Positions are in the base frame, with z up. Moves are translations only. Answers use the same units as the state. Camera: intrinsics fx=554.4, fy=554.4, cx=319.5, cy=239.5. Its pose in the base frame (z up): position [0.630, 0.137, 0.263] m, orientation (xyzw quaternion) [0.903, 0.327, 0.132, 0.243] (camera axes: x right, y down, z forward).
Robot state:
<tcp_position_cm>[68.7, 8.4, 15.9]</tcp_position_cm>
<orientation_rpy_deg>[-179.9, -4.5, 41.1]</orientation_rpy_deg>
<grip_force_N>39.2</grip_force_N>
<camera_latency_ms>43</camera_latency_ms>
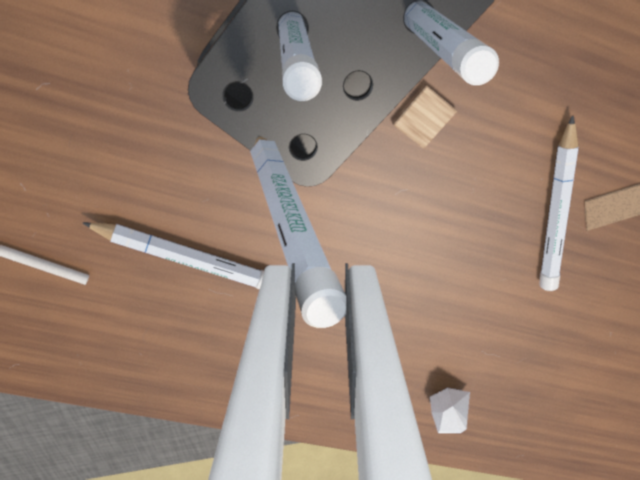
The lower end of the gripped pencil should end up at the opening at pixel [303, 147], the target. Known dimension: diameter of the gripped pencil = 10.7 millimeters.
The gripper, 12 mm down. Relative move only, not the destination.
[0.0, 0.0, -1.2]
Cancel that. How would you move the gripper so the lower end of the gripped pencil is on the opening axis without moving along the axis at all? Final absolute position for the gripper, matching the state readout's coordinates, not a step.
[71.0, 8.5, 15.9]
